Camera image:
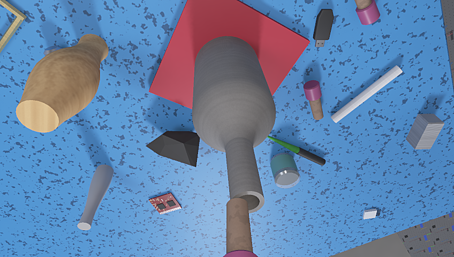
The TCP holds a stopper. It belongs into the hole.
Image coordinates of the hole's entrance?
[247, 202]

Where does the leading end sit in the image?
[237, 204]

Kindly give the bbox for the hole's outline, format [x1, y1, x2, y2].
[235, 194, 259, 210]

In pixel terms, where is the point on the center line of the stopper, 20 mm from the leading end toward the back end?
[239, 244]

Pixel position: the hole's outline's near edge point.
[246, 194]

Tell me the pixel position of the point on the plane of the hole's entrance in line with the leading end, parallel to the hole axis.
[236, 201]

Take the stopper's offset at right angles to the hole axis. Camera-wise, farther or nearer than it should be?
Nearer

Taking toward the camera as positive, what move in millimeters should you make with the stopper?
-2.2 mm

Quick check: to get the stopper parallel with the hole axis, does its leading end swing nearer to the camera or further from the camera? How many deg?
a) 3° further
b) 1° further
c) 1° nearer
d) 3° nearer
a

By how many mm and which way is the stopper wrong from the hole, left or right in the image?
5.1 mm left
